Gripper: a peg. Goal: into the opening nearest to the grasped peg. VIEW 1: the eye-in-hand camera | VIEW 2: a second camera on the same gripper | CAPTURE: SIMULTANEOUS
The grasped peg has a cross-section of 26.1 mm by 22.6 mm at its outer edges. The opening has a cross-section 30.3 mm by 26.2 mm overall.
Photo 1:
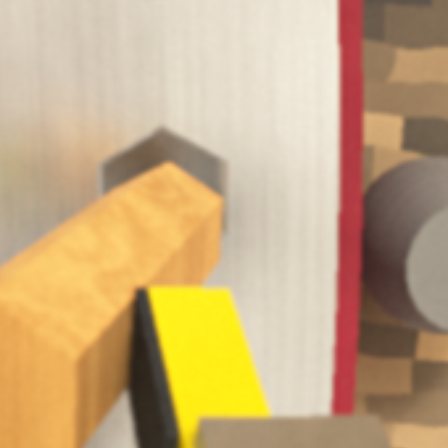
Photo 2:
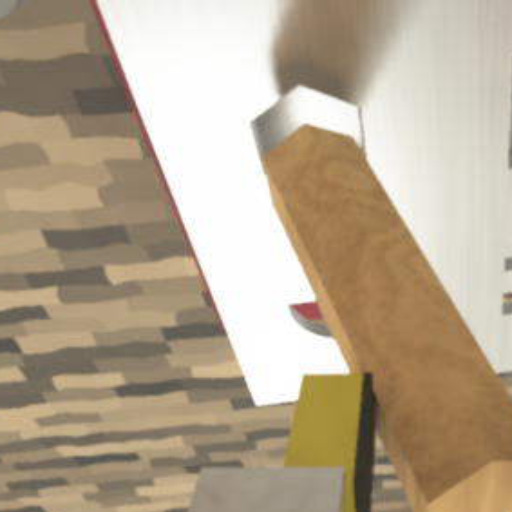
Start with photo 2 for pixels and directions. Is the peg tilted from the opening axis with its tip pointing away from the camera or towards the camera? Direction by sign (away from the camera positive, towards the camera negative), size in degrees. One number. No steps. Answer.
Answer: +3
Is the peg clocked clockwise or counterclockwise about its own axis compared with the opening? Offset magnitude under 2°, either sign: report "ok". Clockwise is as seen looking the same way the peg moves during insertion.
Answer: Clockwise
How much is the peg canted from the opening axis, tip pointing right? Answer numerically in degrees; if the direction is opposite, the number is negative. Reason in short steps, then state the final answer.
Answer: Tip at [311, 170]
50 mm back along its center line: [384, 308]
If it were straight, that would be at [322, 326]
The difference has a component of 62.4 px right
At about 4.77 px/mm, that's 62.4 / 4.77 = 13.1 mm
Its tail end leans asin(13.1 / 50) = 15° that way, so its tip points left
Answer: -15
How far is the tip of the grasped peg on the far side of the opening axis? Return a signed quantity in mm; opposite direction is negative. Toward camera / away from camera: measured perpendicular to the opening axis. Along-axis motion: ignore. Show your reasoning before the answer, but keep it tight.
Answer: Tip at [311, 170], opening at [310, 142]
Gap along the axis ≈ 14.7 mm
Pushed straight in, it lands at [308, 132]
Its miss has a component of 9.6 px towards the camera
Scale that way ≈ 3.39 px/mm
Offset = 9.6 / 3.39 = 2.8 mm
Answer: -2.8
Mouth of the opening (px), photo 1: [163, 199]
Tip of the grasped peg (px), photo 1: [166, 224]
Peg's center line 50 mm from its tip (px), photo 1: [100, 288]
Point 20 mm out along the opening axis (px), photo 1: [168, 215]
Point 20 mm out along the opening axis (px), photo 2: [314, 194]
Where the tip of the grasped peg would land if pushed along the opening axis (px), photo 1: [163, 212]
